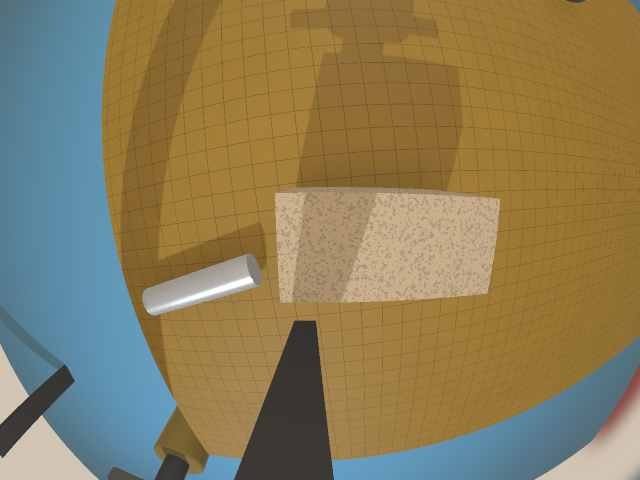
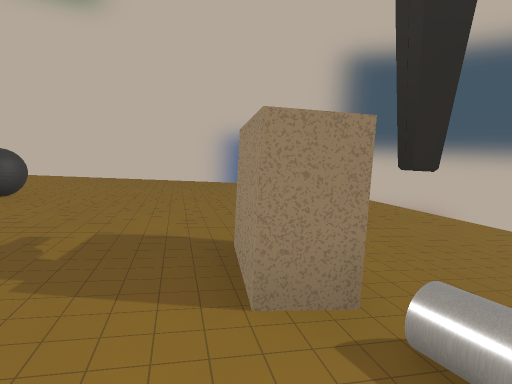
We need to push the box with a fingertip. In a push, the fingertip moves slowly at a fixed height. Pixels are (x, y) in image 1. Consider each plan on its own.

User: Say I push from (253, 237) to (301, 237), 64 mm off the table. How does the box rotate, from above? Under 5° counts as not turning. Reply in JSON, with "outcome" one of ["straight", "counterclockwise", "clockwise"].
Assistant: {"outcome": "straight"}

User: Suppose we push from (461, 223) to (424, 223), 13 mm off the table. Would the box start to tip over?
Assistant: No

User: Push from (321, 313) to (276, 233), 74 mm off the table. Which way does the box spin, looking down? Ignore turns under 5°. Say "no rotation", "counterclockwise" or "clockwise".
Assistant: clockwise

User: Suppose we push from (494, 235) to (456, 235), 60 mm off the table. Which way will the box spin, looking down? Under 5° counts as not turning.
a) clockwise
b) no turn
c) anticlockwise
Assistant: b

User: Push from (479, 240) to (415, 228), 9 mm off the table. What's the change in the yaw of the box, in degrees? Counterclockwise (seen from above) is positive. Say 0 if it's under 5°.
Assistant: 0

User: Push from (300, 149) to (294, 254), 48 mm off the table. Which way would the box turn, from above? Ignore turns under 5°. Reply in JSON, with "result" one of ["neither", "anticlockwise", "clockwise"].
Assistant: {"result": "anticlockwise"}

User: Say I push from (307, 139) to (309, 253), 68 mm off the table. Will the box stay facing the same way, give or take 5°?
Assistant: No.

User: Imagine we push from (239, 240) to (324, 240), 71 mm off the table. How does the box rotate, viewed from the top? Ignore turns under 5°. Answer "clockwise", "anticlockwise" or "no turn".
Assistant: no turn

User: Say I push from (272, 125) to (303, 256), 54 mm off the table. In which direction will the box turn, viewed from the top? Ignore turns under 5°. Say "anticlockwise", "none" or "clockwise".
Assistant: anticlockwise
